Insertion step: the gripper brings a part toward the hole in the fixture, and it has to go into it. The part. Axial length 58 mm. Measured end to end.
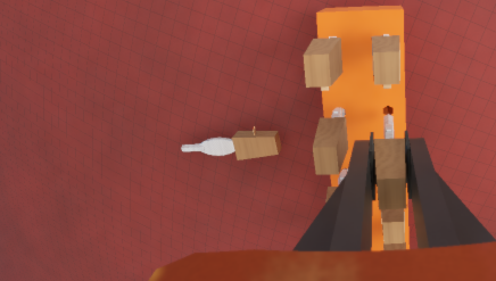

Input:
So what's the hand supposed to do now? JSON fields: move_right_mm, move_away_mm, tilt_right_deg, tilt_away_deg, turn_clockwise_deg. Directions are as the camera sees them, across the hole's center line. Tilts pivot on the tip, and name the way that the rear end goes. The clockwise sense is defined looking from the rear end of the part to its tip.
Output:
{"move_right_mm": 0.0, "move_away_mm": 0.0, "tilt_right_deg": 0, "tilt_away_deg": 0, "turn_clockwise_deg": 0}
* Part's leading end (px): (388, 118)
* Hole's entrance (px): (388, 111)
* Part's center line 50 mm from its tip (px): (391, 178)
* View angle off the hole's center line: 19°
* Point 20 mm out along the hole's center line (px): (388, 128)
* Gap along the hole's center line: 9.4 mm
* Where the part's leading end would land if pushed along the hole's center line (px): (388, 111)
